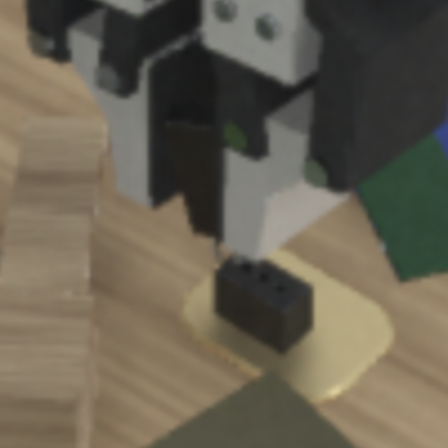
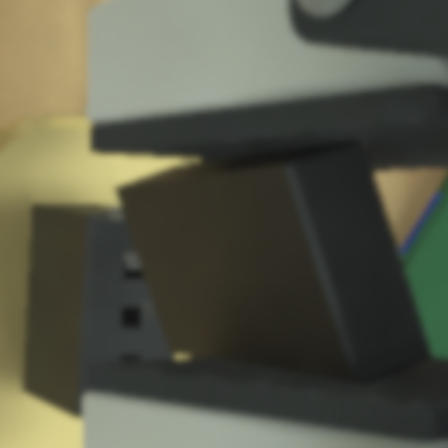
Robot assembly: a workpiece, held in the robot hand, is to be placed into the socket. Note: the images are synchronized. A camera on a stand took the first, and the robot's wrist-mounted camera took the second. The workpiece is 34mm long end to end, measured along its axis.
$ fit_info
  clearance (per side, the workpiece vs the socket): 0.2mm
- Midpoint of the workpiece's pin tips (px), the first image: (238, 261)
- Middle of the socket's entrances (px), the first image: (263, 276)
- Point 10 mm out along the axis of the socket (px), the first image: (264, 232)
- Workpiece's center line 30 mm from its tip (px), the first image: (206, 133)
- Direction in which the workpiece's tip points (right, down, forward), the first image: [0.18, 0.77, 0.61]
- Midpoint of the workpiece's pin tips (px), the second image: (132, 258)
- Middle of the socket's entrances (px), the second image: (133, 317)
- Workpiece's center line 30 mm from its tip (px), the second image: (326, 261)
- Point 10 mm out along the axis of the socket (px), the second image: (201, 340)
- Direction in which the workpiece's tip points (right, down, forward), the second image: [-0.31, 0.01, 0.95]
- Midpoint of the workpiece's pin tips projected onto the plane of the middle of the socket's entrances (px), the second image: (124, 256)
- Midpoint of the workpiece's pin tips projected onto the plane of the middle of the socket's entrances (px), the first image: (238, 267)
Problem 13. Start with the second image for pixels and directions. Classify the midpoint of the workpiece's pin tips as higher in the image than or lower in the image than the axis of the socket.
Higher
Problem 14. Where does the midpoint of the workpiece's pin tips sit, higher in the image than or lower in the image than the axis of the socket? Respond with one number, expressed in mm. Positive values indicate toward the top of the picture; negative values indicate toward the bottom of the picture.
4.0
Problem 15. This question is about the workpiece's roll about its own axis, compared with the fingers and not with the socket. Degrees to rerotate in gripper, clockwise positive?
+21°
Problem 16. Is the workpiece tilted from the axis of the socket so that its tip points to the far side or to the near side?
Far side
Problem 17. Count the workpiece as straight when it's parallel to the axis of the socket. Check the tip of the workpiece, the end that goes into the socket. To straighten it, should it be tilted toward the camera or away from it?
Toward the camera
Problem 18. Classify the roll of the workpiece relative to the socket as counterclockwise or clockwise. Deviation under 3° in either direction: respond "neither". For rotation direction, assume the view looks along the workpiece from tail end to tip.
Counterclockwise
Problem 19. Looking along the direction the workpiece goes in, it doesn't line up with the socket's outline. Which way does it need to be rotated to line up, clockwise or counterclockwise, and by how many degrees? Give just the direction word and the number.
clockwise 21
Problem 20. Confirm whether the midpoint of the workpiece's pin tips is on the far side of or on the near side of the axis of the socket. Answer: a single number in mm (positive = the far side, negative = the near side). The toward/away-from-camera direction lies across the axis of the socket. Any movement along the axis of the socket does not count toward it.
-2.1
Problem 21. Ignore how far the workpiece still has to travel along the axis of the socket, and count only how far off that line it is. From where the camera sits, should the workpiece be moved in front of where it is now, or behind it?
behind
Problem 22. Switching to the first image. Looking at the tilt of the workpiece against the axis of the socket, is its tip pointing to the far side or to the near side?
Far side
